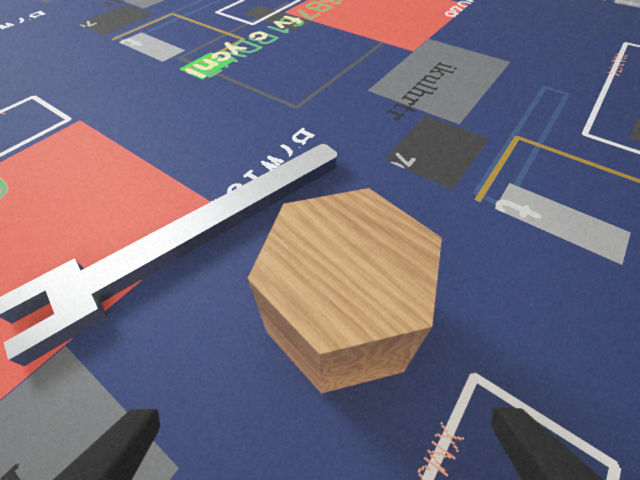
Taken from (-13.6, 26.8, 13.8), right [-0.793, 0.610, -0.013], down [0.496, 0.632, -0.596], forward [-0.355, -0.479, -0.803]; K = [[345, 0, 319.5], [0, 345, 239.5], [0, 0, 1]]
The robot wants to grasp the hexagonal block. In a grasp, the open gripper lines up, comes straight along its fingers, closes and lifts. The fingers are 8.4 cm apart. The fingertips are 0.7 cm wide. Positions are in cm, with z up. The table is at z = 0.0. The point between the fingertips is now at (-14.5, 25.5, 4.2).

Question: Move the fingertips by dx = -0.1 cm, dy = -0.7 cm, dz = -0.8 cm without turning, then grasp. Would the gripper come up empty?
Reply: Yes

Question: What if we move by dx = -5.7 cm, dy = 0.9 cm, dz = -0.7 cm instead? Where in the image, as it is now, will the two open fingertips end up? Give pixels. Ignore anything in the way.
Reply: (350, 325) and (617, 323)

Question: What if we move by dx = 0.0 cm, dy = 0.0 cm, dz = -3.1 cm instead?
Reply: (197, 434) and (455, 433)

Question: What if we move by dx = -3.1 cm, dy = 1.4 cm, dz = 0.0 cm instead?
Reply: (289, 384) and (608, 382)

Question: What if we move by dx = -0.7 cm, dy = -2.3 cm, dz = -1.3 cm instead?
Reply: (168, 347) and (430, 345)

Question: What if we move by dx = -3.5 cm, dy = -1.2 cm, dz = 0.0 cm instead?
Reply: (253, 307) and (529, 305)

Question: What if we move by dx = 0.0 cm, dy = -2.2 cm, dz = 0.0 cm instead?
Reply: (129, 349) and (425, 348)

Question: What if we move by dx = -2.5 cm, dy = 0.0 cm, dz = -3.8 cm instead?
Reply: (264, 390) and (493, 389)
